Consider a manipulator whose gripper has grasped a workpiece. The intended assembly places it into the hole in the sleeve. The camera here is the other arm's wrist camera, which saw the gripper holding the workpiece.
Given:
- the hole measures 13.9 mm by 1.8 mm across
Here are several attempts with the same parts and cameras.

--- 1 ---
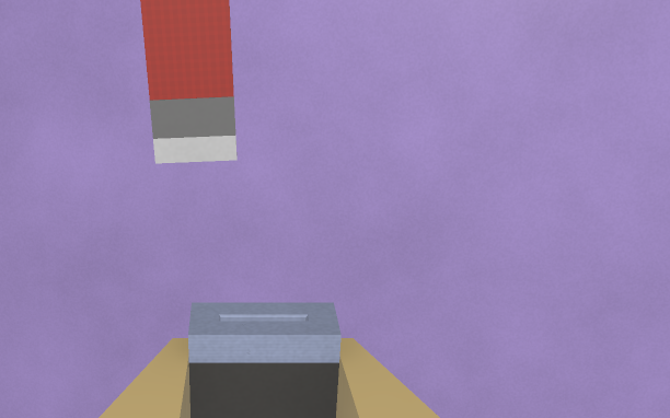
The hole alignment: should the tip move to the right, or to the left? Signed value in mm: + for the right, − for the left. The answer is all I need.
11
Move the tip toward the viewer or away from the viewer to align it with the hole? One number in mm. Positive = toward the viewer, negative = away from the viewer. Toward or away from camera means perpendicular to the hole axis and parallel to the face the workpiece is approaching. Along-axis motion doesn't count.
11
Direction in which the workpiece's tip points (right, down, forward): [0.05, 0.89, 0.46]

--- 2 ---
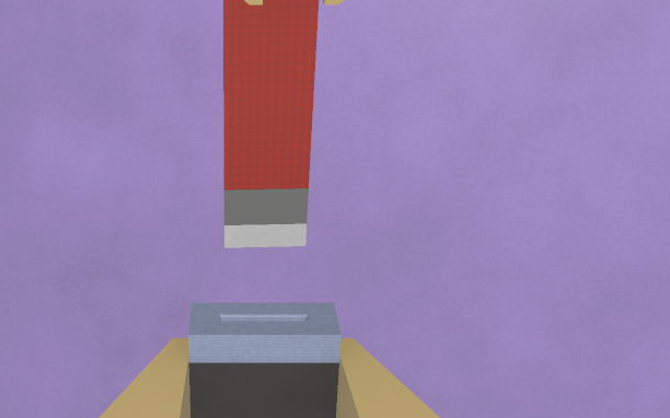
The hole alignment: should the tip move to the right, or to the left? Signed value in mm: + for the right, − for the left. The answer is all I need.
0
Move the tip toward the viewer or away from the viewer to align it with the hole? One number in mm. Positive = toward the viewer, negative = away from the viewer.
5
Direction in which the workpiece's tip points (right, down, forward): [0.00, 0.83, 0.55]

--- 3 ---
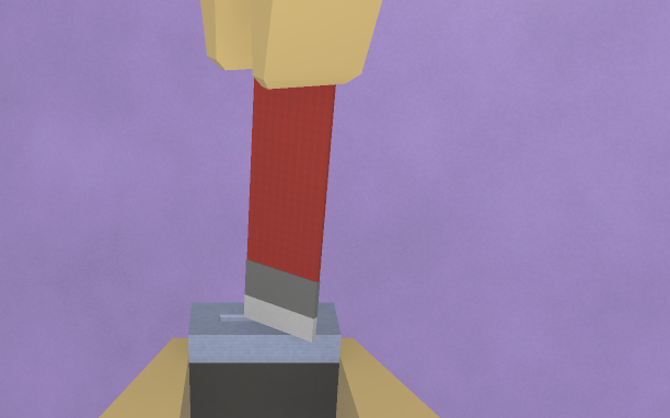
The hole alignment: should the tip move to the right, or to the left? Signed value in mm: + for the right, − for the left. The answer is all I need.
-2
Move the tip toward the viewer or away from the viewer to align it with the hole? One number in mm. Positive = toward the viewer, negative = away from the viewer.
-4
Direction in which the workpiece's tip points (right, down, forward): [-0.03, 0.89, 0.46]

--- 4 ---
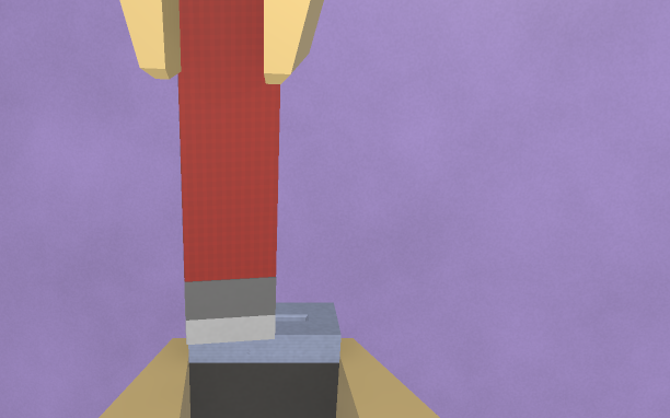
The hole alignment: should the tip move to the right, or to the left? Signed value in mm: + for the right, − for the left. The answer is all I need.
5
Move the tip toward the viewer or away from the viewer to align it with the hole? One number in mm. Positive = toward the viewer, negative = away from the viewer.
-13
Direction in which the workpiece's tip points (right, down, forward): [0.00, 0.89, 0.46]

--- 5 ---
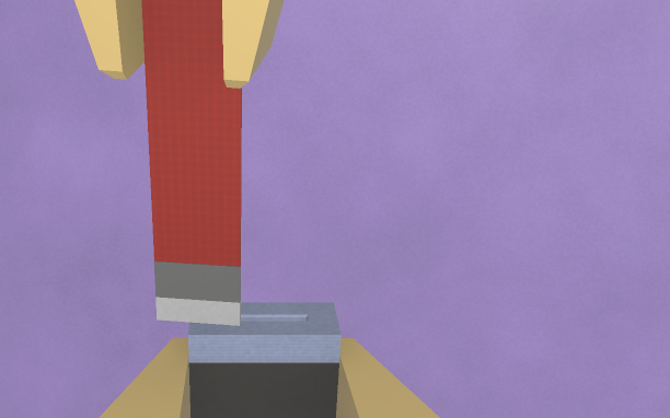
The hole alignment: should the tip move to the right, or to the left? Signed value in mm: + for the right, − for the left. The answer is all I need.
10
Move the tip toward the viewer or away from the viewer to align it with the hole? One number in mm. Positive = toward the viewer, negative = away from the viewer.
-5
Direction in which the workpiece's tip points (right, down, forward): [0.00, 0.87, 0.49]

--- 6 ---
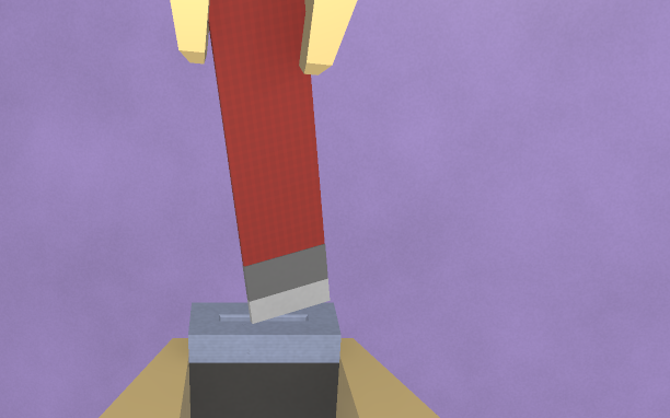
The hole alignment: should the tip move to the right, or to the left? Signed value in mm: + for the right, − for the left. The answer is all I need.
-4
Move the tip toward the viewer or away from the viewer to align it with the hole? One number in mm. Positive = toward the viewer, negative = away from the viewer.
-4
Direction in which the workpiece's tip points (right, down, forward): [0.13, 0.83, 0.54]
